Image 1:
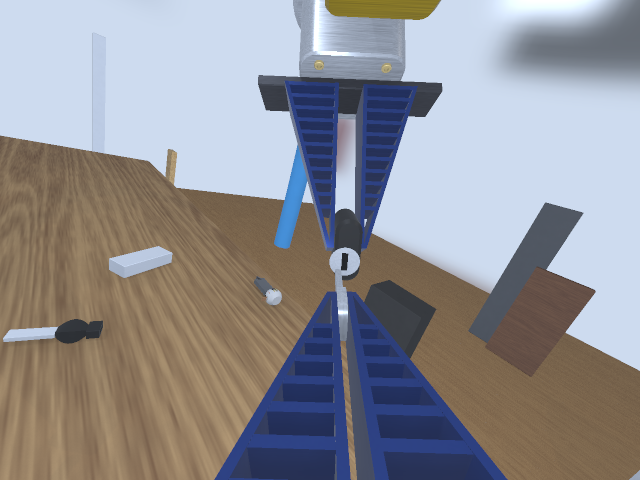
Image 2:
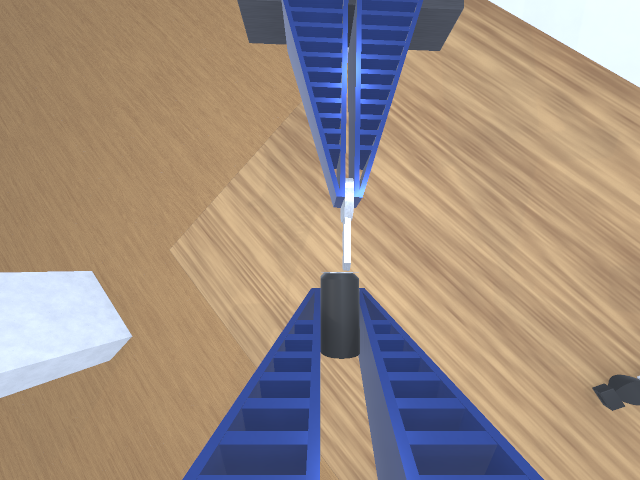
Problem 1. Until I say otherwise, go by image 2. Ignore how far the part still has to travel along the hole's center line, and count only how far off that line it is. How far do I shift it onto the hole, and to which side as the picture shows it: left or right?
2.4 mm to the left
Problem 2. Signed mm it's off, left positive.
-2.4 mm
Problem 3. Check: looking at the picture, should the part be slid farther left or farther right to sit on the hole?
Farther left
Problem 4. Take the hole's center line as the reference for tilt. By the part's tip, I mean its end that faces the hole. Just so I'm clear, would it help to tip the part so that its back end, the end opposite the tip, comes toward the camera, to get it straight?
Yes
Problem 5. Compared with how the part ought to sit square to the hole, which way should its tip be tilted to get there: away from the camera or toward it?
Away from the camera
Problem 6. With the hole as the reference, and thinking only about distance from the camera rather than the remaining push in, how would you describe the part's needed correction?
Closer to the camera
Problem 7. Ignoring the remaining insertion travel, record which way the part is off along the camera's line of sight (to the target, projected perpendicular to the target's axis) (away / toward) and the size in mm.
Away, 6.7 mm
